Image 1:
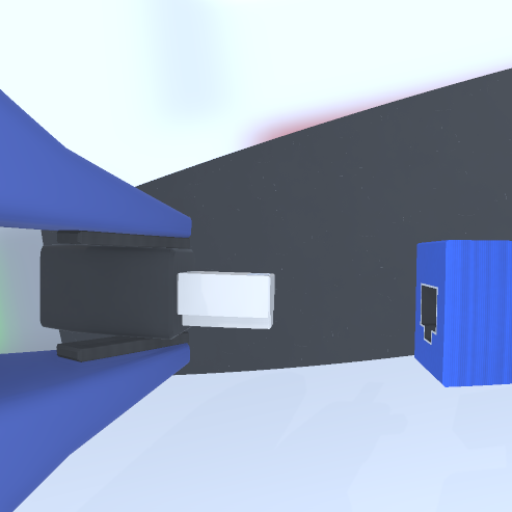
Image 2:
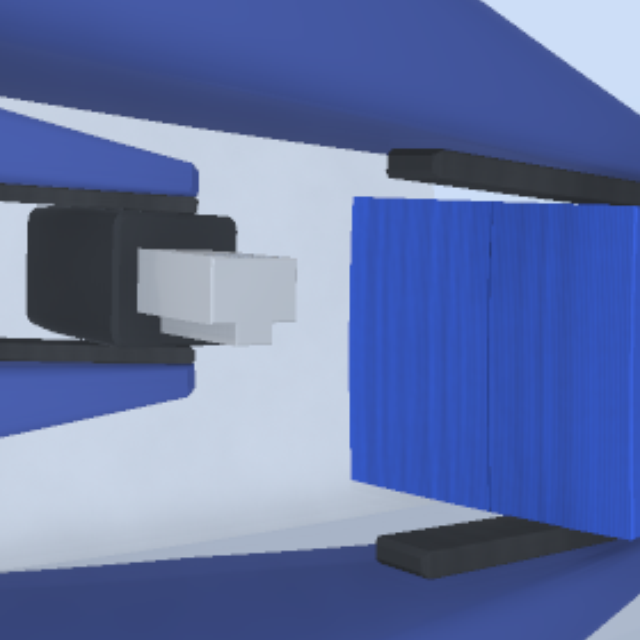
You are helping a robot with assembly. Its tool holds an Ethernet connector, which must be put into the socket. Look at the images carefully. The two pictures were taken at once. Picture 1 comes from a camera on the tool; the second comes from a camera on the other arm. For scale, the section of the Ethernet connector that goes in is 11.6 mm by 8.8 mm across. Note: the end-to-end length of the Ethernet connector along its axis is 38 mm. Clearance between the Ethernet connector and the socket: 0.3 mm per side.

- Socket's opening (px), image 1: (428, 307)
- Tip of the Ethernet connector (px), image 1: (272, 294)
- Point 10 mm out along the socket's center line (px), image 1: (371, 307)
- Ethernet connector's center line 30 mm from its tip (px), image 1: (103, 287)
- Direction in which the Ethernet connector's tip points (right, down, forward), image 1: [1.00, 0.03, 0.08]
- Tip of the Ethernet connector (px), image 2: (255, 290)
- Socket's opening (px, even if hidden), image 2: (441, 333)
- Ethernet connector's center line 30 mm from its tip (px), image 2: (114, 271)
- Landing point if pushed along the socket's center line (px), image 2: (434, 311)
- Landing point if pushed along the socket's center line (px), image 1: (430, 296)

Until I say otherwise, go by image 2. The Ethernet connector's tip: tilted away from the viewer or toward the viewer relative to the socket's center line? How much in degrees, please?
0°

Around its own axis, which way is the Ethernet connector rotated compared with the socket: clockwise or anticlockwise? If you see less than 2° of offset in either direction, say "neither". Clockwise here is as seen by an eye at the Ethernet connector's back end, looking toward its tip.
neither

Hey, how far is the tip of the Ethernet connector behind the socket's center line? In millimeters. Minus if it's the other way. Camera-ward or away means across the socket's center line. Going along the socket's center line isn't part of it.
-1

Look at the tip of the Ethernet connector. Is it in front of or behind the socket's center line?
In front

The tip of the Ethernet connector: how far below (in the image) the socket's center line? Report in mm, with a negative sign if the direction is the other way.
-2

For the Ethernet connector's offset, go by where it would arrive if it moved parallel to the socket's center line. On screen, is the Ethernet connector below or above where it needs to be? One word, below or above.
above
